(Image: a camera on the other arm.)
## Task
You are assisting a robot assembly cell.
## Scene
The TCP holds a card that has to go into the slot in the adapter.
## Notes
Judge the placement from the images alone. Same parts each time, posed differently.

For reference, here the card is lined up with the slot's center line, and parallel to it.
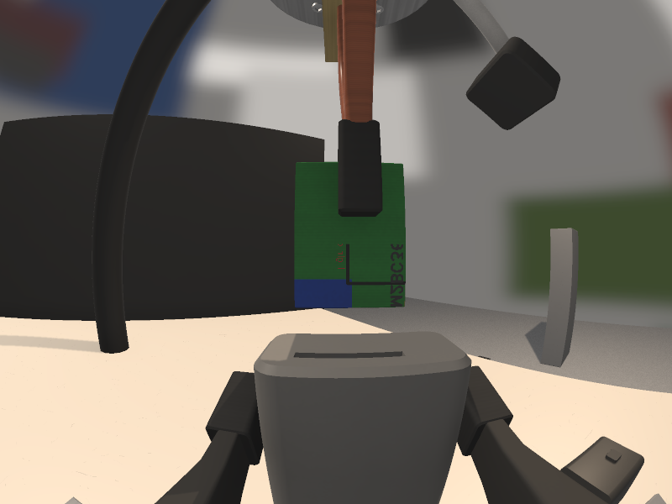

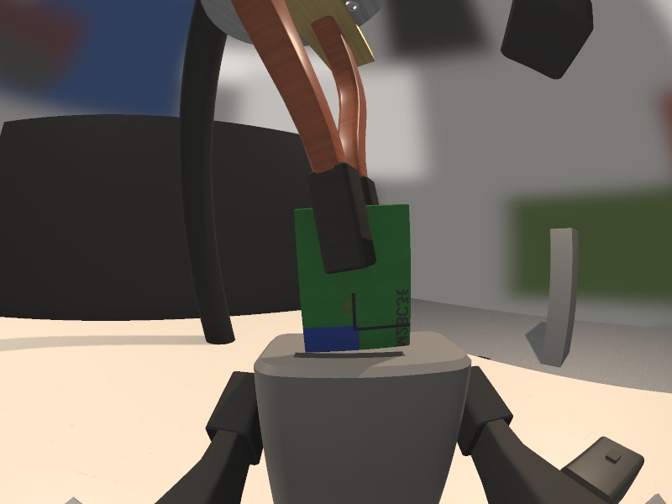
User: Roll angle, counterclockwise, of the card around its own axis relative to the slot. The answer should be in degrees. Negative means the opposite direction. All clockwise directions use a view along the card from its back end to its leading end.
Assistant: 1
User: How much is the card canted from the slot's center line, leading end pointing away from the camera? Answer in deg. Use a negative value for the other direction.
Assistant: 7
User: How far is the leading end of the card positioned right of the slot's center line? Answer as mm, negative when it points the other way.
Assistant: 1.8
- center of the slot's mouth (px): [349, 355]
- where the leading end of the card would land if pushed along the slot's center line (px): [357, 353]

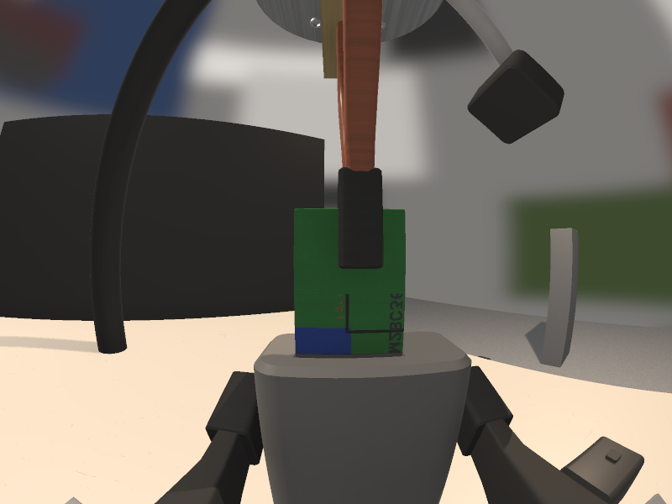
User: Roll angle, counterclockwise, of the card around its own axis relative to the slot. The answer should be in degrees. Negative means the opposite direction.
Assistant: 0
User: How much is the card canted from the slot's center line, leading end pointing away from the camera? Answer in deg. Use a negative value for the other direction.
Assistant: 0
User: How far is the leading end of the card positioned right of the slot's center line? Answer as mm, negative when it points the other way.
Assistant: -0.1
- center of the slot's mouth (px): [349, 355]
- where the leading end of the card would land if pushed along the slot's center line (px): [349, 355]

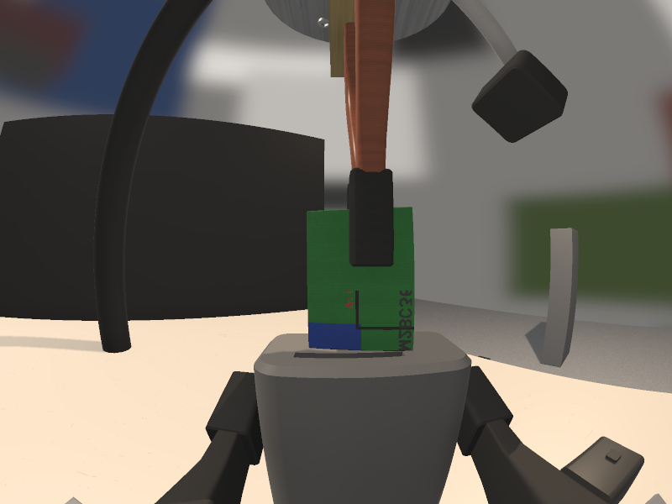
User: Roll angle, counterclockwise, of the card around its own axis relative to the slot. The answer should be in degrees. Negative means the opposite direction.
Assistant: -11
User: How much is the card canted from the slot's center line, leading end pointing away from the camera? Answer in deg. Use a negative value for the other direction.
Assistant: -2
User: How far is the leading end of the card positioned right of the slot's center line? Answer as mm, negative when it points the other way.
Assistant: 2.4
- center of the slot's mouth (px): [349, 355]
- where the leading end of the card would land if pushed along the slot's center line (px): [360, 353]

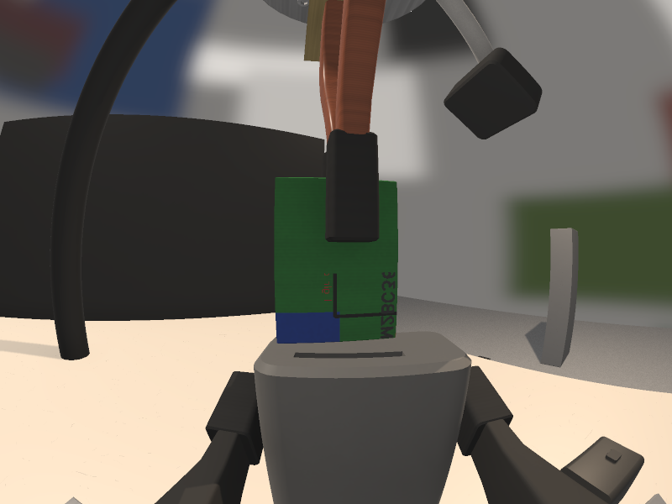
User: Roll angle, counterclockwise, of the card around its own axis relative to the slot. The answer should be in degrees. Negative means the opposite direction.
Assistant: 8
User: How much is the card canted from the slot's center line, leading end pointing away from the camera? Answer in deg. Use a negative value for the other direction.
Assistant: 2
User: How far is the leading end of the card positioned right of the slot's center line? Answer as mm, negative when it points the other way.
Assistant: -2.6
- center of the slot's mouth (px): [349, 355]
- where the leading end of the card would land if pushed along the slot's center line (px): [337, 365]

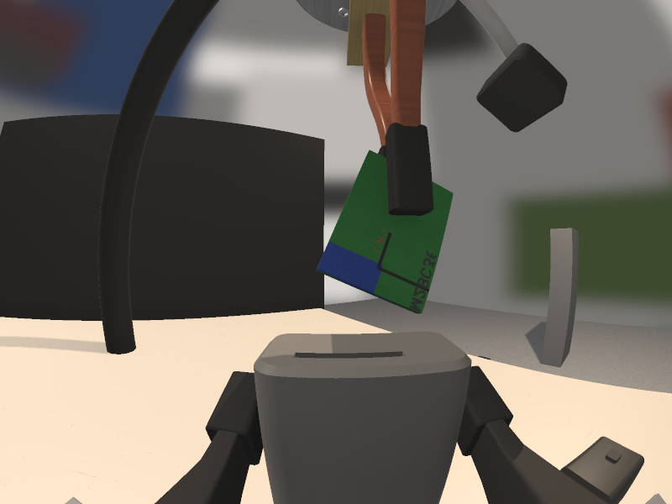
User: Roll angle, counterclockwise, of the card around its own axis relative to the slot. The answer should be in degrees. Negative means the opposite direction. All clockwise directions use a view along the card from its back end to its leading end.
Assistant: 8
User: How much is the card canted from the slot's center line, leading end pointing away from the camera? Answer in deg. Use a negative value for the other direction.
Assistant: -20
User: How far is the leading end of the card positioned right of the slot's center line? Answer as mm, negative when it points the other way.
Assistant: 4.3
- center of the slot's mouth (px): [349, 355]
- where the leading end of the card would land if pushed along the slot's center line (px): [369, 361]
